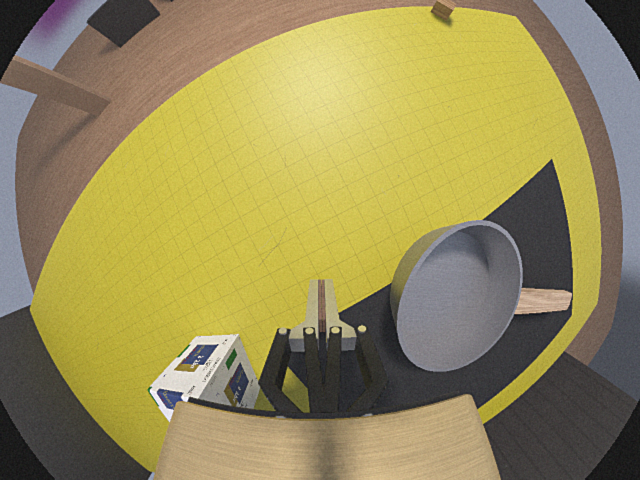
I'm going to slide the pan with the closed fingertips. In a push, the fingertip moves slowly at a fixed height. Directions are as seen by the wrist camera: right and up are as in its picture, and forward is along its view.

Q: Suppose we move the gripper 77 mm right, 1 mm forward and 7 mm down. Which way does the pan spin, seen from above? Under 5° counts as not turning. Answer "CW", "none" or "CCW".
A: none

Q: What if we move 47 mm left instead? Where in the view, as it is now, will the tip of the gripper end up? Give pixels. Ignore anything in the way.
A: [261, 285]

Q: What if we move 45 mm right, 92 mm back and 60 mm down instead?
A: [411, 431]
